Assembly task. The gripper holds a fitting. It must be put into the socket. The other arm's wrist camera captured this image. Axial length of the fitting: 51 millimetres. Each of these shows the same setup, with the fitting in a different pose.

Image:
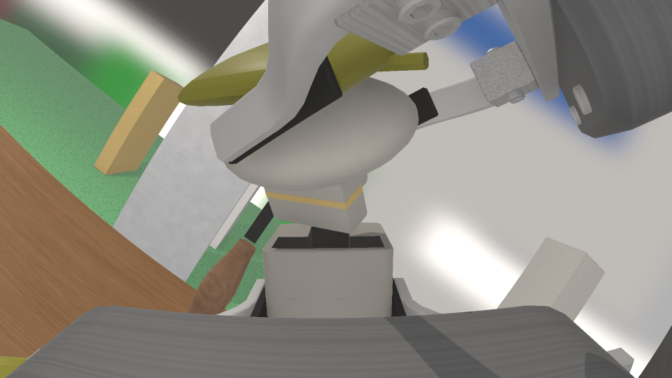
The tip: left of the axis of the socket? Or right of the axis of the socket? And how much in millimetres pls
2.2 mm right

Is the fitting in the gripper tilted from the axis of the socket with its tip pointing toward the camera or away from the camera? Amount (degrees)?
22.8° away

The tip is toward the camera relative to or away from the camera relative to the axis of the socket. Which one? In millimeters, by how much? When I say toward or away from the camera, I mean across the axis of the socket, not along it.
0.0 mm

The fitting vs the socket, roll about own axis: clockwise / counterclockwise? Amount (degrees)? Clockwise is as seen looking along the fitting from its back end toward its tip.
33.4° clockwise

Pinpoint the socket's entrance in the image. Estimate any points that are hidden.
[329, 234]

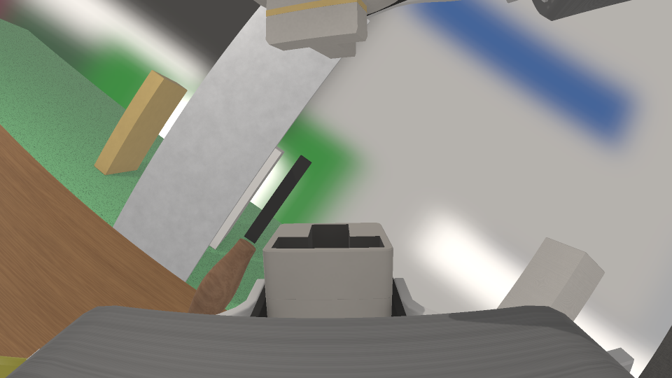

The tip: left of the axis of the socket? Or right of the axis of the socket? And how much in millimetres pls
0.5 mm right

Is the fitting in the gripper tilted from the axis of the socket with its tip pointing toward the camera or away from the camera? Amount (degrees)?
0.0°

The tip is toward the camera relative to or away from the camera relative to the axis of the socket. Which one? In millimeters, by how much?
2.0 mm toward

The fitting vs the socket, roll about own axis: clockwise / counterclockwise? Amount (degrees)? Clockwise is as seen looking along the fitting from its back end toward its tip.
20.4° clockwise

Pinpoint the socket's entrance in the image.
[329, 234]

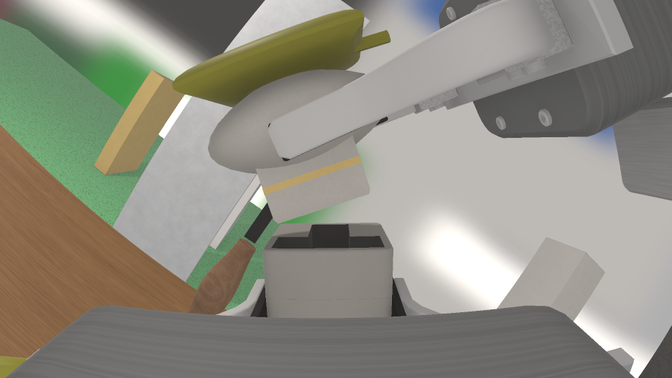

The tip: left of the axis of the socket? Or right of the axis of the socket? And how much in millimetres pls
0.7 mm left

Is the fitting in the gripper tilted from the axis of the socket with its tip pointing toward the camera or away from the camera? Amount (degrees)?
1.0° toward

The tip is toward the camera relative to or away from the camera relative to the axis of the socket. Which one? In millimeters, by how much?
2.2 mm toward

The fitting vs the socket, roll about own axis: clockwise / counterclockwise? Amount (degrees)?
1.8° clockwise

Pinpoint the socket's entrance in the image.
[329, 234]

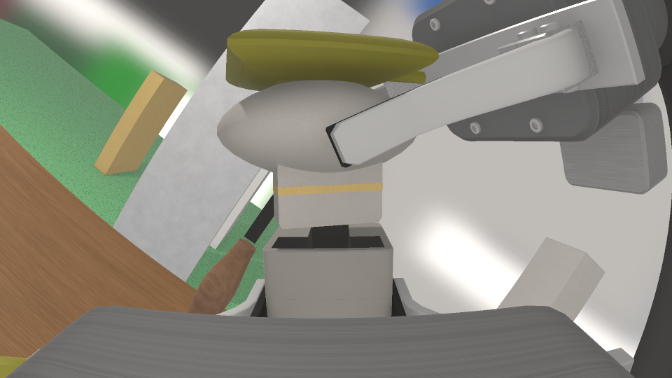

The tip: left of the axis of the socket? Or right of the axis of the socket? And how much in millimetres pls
2.8 mm left

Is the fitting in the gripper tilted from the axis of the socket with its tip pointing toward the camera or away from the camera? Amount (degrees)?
0.2° away

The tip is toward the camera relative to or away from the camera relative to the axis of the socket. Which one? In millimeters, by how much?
7.9 mm toward

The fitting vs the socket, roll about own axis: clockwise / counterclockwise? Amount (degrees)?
17.1° counterclockwise

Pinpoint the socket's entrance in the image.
[329, 234]

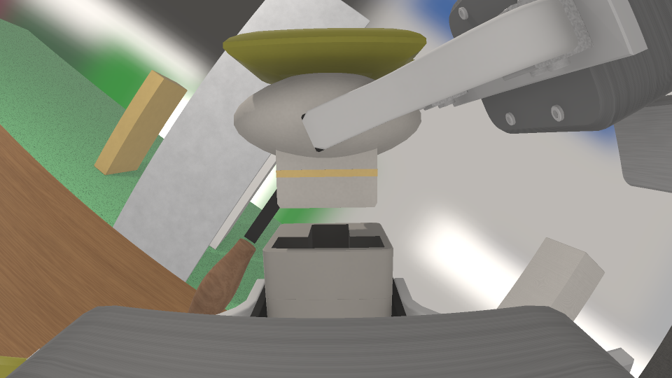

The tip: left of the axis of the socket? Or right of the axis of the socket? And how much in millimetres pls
0.0 mm

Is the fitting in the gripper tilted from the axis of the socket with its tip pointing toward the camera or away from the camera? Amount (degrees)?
0.0°

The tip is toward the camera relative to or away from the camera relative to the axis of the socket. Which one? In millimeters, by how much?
0.0 mm

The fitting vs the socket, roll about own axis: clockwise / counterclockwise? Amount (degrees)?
0.0°

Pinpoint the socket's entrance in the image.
[329, 234]
